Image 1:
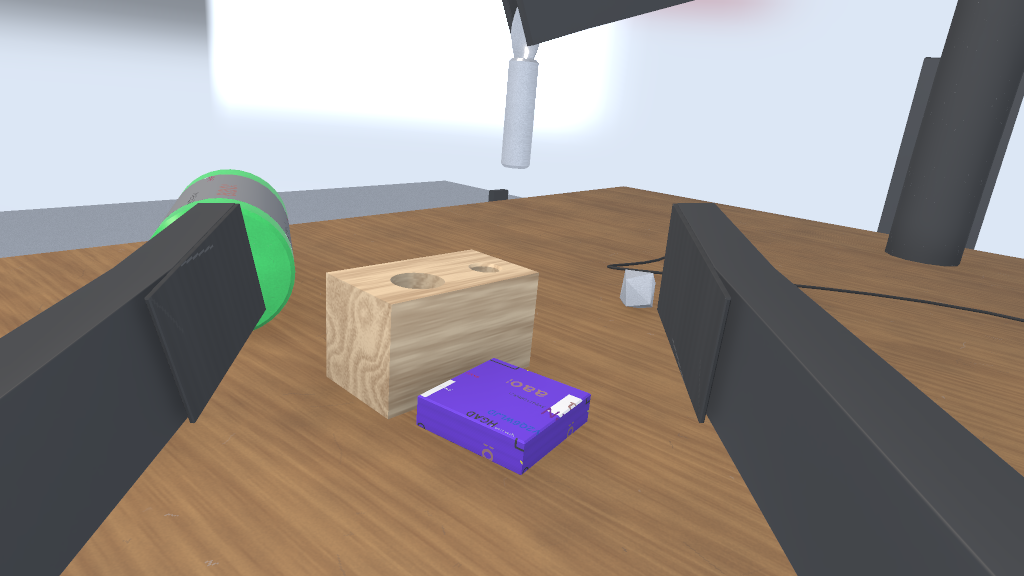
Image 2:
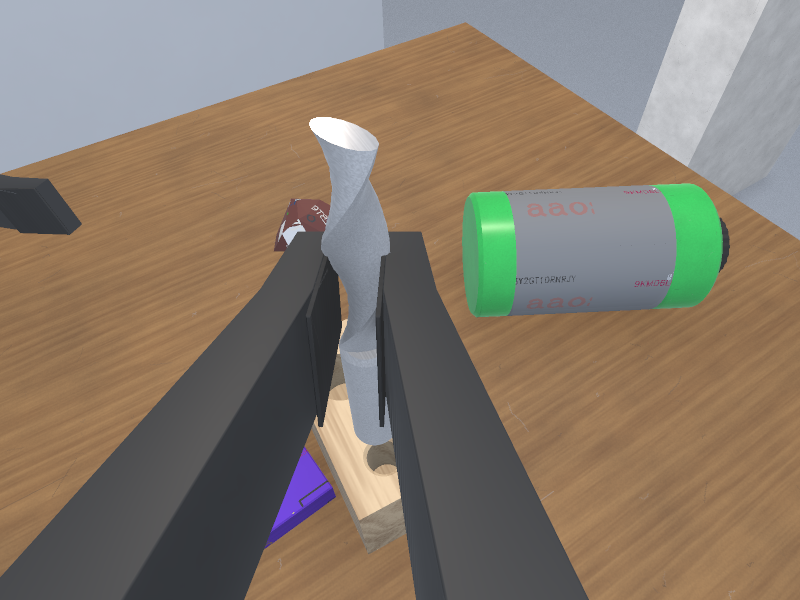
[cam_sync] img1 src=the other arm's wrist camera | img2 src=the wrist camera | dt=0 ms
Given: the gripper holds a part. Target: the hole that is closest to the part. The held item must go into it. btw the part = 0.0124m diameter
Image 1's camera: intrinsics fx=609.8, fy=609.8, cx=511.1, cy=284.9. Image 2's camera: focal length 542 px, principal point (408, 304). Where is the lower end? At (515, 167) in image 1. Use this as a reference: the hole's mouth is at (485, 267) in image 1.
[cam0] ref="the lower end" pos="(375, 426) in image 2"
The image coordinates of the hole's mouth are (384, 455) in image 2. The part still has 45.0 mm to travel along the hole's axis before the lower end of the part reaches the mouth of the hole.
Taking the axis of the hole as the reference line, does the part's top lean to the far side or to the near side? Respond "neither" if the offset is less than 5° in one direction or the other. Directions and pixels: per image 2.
neither

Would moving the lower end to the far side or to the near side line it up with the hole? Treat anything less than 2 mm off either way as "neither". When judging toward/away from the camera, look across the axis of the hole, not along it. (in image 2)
far side

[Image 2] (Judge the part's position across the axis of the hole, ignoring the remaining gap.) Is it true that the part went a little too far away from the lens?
No

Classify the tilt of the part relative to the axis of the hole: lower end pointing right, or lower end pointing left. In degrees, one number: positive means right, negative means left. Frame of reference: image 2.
-1

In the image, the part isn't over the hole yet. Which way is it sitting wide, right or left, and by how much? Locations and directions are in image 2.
Left, 2 mm

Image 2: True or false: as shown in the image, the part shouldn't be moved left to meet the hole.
True
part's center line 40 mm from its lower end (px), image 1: (523, 69)
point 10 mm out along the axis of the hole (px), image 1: (487, 246)
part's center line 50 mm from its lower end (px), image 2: (364, 324)
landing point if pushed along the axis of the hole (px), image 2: (383, 482)
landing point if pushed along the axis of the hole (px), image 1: (506, 267)

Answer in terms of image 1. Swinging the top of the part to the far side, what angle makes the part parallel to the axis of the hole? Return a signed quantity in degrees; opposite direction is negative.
-1

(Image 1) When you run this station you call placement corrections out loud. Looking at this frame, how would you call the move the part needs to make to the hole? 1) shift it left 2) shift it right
1

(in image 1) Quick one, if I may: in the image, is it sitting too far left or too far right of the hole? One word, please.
right
